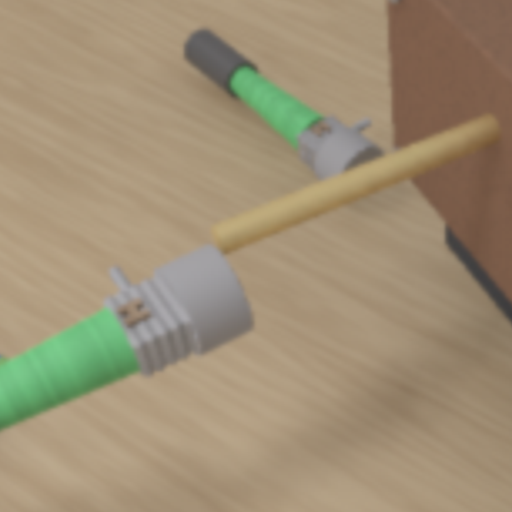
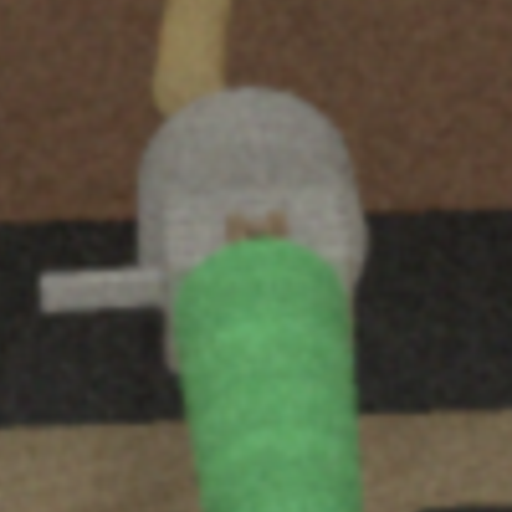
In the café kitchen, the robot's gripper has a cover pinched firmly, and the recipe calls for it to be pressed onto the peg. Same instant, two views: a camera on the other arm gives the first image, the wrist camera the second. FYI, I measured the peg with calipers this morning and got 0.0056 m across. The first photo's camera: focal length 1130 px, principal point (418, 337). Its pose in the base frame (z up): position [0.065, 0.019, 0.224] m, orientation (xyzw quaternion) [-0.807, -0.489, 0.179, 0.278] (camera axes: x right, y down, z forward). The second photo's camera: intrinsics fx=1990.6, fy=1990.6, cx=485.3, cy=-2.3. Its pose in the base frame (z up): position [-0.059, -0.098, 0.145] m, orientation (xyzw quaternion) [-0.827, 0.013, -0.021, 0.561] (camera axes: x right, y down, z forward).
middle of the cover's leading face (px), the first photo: (230, 287)
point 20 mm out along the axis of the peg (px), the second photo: (177, 209)

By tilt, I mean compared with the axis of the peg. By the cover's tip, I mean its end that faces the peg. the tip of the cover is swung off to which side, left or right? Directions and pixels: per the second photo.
left

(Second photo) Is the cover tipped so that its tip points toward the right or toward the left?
Its tip points toward the left.

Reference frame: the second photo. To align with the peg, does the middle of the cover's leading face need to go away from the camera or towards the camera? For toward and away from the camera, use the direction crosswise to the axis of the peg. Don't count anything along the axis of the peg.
towards

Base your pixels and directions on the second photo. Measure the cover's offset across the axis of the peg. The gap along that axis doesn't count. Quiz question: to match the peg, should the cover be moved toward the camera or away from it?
Toward it
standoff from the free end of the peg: 0.7 mm
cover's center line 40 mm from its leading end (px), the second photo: (279, 471)
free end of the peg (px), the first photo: (217, 240)
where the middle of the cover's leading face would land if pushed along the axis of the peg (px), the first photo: (234, 286)

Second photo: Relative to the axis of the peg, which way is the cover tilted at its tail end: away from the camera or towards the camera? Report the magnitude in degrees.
towards, 1°

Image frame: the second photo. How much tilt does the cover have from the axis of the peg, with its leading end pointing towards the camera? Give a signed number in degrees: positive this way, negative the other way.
-1
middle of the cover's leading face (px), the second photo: (245, 183)
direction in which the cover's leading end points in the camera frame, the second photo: [-0.16, -0.37, 0.92]
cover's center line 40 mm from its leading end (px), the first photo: (19, 390)
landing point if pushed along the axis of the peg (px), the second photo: (246, 179)
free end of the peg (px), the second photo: (189, 92)
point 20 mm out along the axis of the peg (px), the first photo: (110, 284)
